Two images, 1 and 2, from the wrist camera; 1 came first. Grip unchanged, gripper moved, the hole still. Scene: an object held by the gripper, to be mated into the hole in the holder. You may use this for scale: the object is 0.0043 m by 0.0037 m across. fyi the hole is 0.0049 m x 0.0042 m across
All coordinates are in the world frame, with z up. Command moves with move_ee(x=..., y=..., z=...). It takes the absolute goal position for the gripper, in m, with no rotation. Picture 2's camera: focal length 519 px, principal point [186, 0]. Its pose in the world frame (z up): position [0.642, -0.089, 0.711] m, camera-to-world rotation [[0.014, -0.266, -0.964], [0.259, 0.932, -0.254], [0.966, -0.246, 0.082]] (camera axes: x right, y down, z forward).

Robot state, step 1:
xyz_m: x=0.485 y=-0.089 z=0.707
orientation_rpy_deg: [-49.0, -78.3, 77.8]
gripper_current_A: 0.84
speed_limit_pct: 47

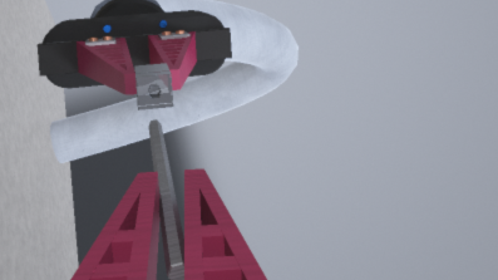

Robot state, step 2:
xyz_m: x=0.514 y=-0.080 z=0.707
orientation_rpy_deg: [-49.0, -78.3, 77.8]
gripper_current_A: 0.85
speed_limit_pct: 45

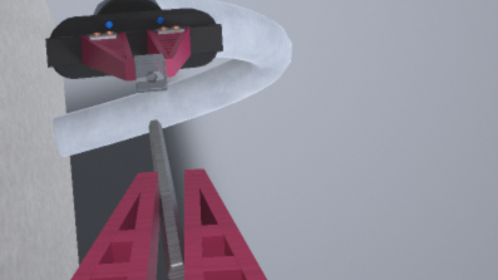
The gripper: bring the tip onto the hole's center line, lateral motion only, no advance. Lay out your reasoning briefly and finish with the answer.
Now at x=0.514 y=-0.080 z=0.707
Move by x=0.002 y=-0.005 z=0.003
x: 0.514 + 0.002 = 0.516
y: -0.080 - 0.005 = -0.085
z: 0.707 + 0.003 = 0.710
Answer: move_ee(x=0.516, y=-0.085, z=0.710)
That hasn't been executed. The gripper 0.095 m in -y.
move_ee(x=0.514, y=-0.175, z=0.707)
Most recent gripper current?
0.85 A
